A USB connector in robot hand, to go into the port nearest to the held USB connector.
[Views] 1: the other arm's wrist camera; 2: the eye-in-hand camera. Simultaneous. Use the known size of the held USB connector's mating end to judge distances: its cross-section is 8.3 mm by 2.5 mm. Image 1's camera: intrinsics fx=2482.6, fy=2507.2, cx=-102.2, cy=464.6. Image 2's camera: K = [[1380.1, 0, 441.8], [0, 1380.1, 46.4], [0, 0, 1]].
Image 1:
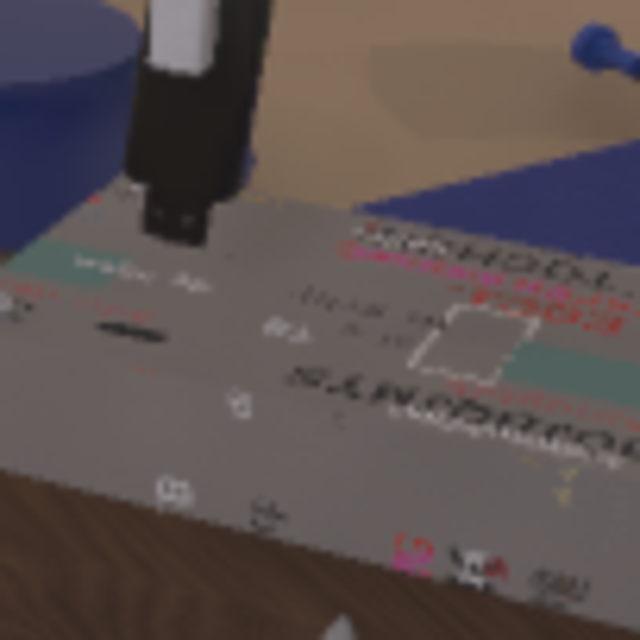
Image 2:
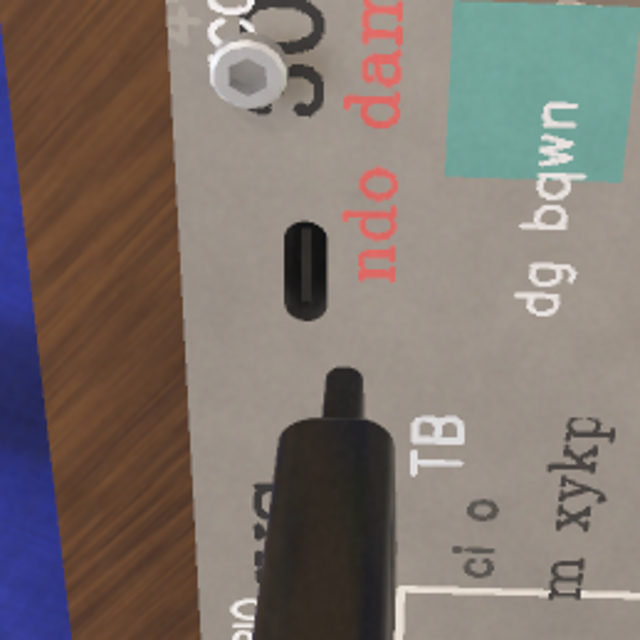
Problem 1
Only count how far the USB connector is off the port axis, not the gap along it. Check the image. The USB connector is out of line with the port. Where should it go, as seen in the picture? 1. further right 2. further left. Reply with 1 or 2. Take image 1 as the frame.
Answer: 2

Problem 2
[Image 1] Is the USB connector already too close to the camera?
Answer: No

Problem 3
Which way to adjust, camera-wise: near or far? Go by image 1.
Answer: Near.

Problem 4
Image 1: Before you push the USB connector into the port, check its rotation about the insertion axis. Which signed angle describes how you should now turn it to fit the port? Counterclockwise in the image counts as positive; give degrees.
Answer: -2°

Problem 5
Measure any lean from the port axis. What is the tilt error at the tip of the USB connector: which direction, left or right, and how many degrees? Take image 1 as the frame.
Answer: Left, 4°
